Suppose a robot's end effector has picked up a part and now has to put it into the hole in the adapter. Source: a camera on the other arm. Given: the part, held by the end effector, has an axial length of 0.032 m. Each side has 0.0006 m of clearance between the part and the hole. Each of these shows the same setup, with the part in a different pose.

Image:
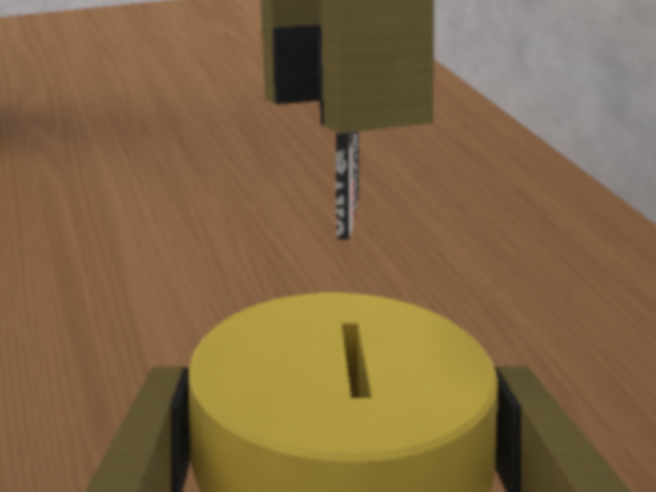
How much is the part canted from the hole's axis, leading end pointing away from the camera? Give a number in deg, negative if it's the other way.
0
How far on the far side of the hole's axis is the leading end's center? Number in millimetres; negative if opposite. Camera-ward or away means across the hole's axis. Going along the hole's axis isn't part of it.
+2.7
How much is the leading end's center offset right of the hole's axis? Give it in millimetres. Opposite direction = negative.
-1.3
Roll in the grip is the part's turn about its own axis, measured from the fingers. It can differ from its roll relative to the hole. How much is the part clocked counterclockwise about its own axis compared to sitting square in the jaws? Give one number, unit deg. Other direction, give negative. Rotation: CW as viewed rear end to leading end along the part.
-29
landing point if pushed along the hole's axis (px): [347, 349]

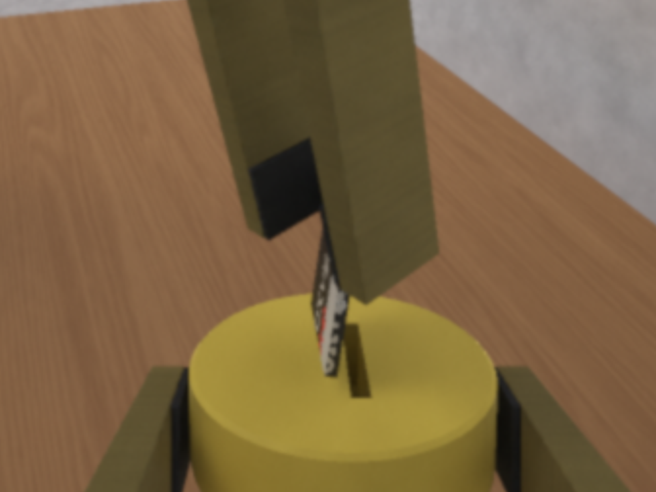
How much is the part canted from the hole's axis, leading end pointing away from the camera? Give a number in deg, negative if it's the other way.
+1
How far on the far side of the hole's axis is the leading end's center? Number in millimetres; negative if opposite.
+0.1
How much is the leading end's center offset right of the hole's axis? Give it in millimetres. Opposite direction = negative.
-5.8
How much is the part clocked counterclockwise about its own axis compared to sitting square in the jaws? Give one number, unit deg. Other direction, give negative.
-32
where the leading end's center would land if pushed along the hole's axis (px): [322, 355]

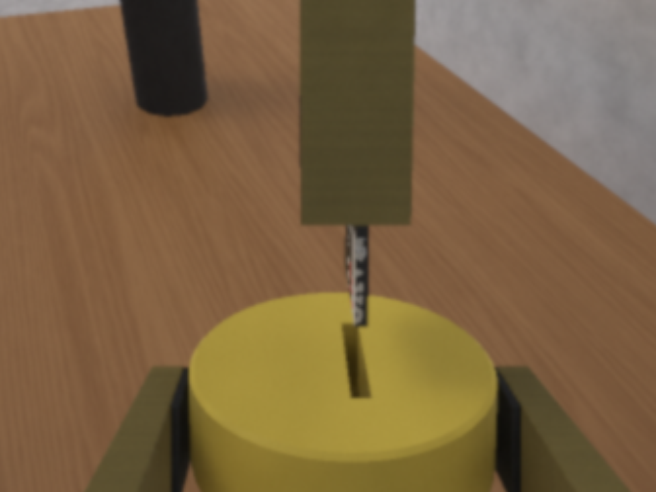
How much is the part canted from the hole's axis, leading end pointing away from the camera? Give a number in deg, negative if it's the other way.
0
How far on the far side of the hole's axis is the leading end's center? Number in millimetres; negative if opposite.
0.0
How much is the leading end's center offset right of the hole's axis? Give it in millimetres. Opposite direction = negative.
0.0
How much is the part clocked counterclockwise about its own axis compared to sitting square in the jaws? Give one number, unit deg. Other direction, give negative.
0
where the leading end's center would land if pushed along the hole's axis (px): [354, 357]
